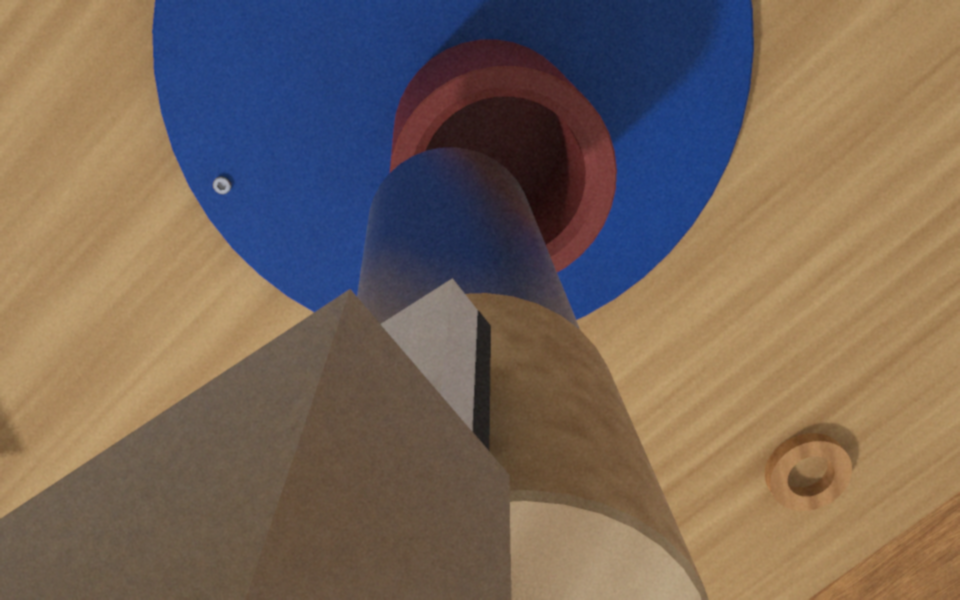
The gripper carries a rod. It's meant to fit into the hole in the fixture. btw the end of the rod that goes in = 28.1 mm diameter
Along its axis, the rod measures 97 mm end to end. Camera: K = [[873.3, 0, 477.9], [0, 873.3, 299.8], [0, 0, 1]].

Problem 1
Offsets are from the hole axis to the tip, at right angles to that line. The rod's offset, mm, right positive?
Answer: -12 mm

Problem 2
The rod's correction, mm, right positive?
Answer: 12 mm
